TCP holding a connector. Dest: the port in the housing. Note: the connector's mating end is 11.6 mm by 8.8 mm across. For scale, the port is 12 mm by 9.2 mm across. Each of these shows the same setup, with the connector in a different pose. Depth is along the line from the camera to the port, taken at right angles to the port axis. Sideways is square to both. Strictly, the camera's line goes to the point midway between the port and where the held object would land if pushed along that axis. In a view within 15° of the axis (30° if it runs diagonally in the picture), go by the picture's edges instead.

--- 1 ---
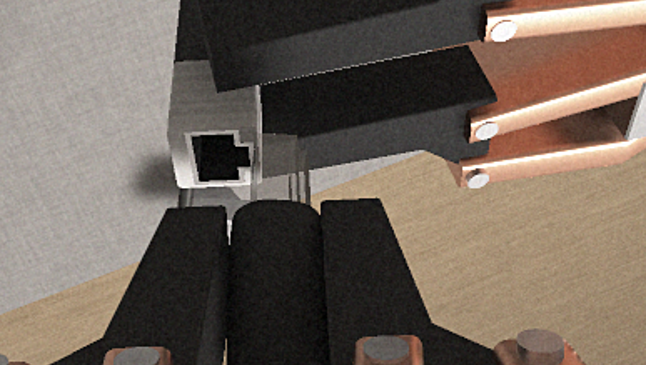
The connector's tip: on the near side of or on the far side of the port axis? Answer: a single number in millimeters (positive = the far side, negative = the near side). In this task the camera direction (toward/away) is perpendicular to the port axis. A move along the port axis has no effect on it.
-1.3

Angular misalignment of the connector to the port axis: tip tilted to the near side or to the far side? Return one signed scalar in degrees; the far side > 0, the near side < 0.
0

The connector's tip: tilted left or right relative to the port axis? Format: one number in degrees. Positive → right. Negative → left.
0

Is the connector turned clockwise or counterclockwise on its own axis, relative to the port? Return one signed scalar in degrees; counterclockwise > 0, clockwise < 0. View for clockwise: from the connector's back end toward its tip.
-10

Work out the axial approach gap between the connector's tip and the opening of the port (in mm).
0.5 mm

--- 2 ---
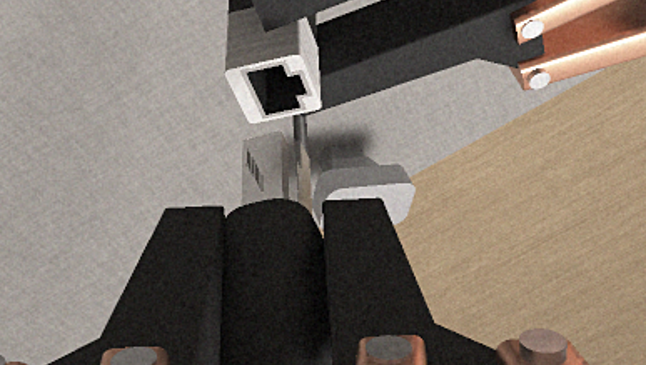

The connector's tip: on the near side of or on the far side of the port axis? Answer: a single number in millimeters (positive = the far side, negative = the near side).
-4.6

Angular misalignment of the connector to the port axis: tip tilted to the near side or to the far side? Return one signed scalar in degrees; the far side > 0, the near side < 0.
0

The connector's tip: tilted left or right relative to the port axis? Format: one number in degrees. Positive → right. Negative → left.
-1

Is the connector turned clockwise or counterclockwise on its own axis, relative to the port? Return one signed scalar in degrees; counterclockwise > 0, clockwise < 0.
2

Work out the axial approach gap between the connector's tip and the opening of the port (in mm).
19.7 mm

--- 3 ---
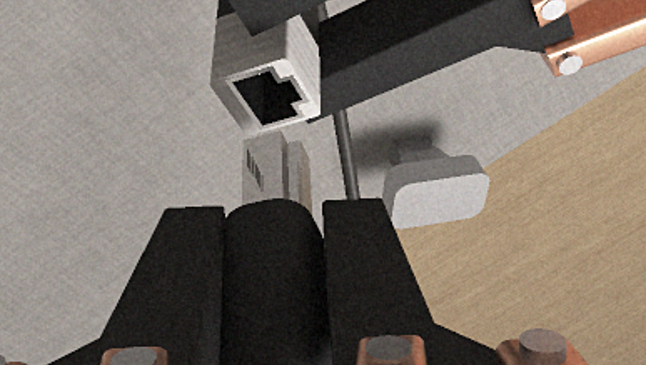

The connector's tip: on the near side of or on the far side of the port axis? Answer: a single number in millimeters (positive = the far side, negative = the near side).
3.6

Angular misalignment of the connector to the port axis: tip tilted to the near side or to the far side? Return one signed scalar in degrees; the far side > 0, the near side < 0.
1

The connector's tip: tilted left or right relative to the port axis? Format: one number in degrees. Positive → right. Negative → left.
-2

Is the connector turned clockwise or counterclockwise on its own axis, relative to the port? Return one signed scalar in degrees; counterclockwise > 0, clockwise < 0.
-6

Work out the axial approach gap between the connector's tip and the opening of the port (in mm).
9.5 mm

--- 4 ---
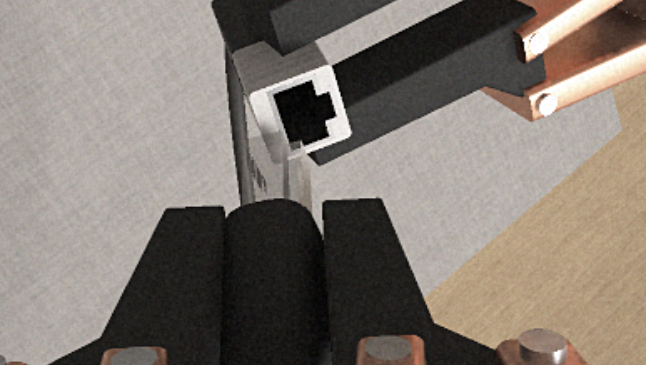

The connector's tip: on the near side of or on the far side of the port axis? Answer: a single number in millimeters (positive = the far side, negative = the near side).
2.7

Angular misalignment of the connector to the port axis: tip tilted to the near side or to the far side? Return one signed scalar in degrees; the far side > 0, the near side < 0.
-12

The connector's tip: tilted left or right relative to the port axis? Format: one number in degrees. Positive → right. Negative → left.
17

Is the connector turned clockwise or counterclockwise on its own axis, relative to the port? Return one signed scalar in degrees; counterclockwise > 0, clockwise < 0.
4

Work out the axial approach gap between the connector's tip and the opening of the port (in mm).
3.3 mm

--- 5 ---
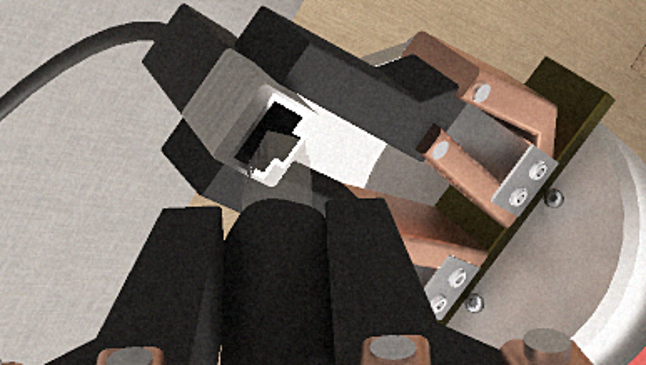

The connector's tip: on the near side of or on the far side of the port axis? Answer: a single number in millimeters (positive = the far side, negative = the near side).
1.0

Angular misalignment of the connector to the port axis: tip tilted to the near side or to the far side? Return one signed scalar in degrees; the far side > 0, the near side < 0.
-3

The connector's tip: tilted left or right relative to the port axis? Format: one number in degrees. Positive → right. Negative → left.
30

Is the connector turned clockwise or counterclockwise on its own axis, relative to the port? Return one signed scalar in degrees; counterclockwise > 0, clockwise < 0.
21

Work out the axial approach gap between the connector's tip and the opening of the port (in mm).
3.3 mm
